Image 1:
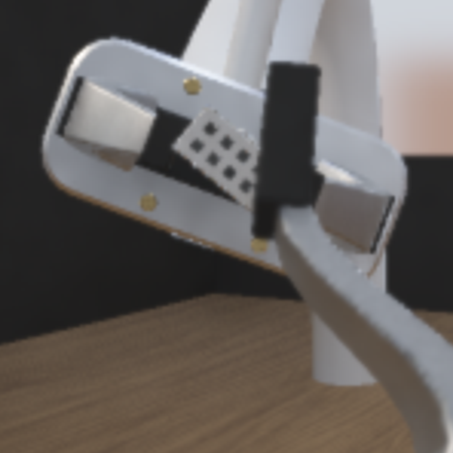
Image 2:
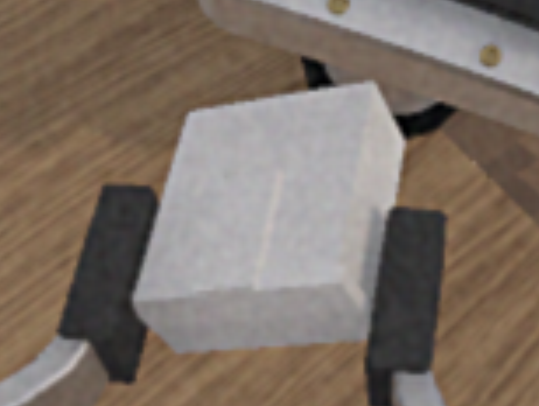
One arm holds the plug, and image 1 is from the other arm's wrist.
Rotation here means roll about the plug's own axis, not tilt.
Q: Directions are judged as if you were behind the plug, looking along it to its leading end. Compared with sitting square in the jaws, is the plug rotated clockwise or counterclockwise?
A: counterclockwise
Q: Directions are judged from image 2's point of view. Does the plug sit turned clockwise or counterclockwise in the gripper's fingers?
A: counterclockwise
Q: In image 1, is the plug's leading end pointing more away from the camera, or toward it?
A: toward
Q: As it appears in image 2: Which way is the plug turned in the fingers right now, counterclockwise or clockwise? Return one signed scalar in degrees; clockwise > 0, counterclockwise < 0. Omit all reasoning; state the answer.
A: -19
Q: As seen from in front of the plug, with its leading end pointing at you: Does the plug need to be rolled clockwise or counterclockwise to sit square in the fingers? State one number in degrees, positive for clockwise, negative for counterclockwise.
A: -19
